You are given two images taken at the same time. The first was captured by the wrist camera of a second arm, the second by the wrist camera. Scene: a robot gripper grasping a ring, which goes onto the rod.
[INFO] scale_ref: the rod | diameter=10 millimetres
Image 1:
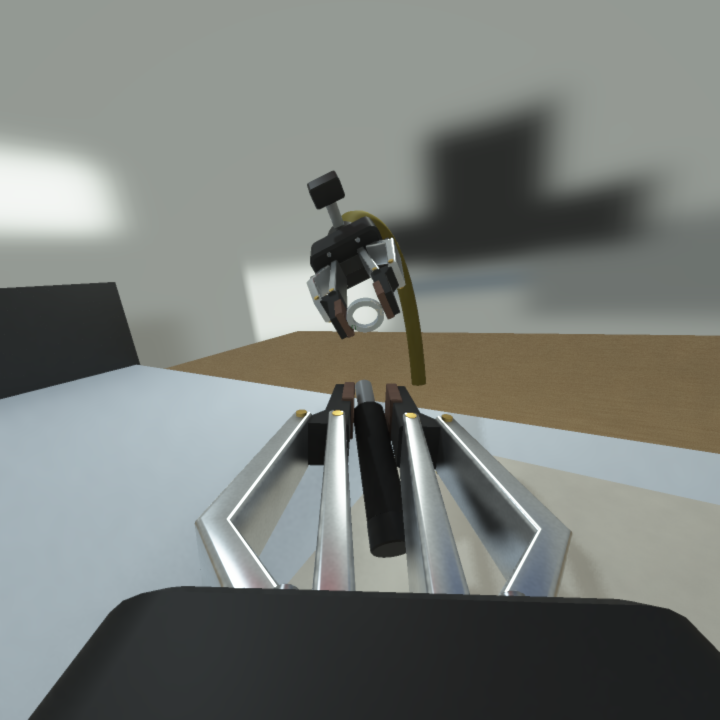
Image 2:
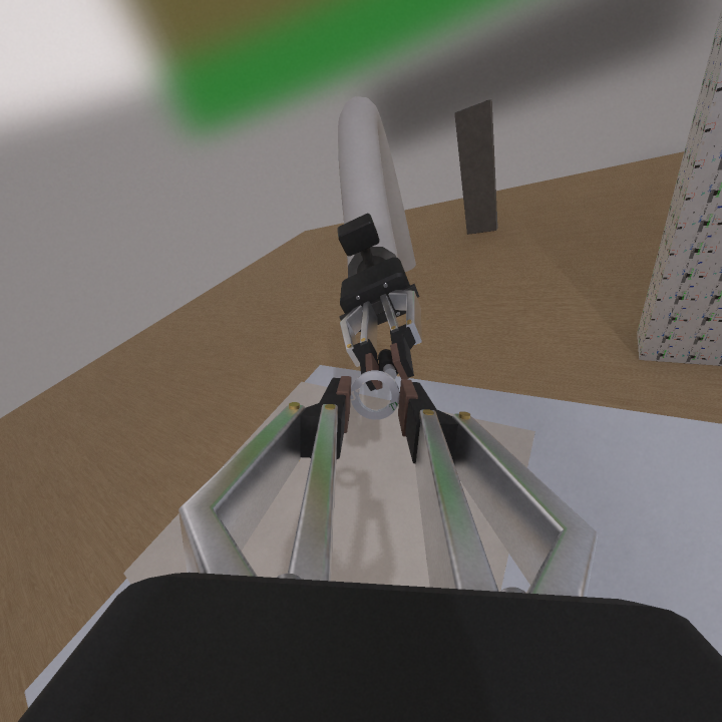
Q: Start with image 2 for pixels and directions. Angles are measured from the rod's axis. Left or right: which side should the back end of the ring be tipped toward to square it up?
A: Right

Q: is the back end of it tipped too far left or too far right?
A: left

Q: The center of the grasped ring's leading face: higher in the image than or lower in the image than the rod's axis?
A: higher

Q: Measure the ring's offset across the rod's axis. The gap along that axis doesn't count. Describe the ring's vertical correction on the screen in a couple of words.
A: Move it down

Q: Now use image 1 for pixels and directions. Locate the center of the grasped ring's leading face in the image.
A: [365, 317]

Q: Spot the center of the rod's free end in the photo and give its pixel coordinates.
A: [363, 385]

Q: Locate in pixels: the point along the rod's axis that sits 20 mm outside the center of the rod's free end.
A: [359, 363]

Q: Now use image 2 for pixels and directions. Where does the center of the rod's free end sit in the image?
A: [390, 374]

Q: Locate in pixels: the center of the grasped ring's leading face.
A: [375, 393]

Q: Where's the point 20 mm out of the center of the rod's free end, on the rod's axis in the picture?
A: [391, 380]

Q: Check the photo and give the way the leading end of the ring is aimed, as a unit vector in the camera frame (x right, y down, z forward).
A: [0.14, -0.18, 0.97]

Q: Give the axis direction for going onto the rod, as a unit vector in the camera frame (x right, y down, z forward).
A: [0.05, -0.17, 0.98]

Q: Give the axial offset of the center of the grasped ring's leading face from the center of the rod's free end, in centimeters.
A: 6.36

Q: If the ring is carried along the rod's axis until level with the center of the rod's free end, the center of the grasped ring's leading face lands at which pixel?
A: [375, 371]

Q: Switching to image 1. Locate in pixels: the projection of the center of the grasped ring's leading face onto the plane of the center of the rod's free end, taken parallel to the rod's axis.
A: [380, 376]
